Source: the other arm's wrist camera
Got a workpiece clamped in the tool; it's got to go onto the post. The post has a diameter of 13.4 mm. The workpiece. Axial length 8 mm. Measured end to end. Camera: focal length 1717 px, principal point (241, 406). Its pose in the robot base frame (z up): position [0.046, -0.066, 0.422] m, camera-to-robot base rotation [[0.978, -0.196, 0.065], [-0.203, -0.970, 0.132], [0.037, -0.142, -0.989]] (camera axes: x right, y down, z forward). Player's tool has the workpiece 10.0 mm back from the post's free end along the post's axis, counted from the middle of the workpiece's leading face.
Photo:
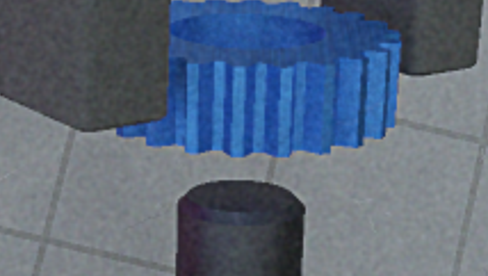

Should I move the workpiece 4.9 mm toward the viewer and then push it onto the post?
Not yet. That move goes the wrong way. Shift the workpiece 4.9 mm away from the viewer. Then slide it straight on.
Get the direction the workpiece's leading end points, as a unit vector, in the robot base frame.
[-0.18, -0.82, -0.55]
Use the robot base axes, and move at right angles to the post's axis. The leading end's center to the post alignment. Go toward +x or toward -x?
+x
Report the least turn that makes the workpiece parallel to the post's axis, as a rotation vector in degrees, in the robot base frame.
[0, 0, 0]
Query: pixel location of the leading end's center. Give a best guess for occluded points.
(244, 114)
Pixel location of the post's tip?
(241, 195)
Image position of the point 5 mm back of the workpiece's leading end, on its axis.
(245, 64)
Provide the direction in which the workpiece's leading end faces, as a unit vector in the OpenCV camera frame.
[-0.03, 0.91, 0.42]
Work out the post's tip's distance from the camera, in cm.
18.0 cm
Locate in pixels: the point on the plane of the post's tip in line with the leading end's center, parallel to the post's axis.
(240, 210)
